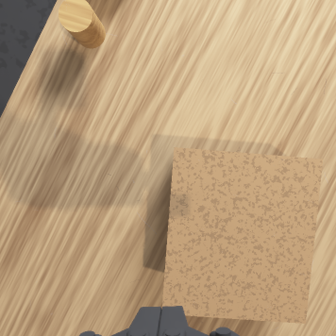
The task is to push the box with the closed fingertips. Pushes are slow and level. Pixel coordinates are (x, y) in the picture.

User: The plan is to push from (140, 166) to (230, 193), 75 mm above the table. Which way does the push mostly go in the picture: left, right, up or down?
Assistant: right

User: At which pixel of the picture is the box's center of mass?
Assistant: (233, 225)

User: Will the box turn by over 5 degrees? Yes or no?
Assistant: Yes
